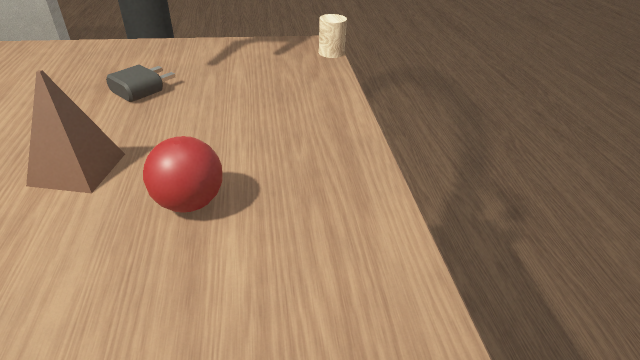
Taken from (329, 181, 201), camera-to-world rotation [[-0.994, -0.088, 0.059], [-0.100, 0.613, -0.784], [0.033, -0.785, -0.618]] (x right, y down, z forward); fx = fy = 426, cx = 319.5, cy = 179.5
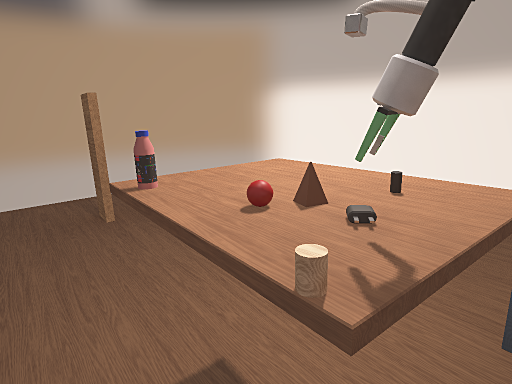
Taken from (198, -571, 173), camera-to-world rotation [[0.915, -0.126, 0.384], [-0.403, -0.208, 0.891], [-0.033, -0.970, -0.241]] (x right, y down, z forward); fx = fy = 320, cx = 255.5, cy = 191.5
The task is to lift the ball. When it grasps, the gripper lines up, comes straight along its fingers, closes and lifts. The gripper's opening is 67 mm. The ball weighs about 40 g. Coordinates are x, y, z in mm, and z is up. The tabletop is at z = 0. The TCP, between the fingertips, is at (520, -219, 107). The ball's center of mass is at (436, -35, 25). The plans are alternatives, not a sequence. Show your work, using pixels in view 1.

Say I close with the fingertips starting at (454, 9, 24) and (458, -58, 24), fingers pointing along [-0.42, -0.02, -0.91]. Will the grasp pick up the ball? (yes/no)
Open fingertips: (128, 218) and (165, 153)
Their height above the table: 24 mm
Way in: clear.
The fingers overlap it by 13 mm from their tips.
They only catch its edge, so the first finger pushes it aside.
Answer: no

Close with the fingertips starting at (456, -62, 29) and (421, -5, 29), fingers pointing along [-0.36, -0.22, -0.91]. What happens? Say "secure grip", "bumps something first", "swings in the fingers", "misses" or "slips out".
Open fingertips: (169, 145) and (190, 201)
Their height above the table: 29 mm
Way in: clear.
The fingers overlap it by 21 mm from their tips.
Width at the pads: 48 mm
Once gripped, the pads press on it about 10° from head-on.
Weight: about 40 g
Center of mass: (183, 174)
The pads can hold that.
Answer: secure grip
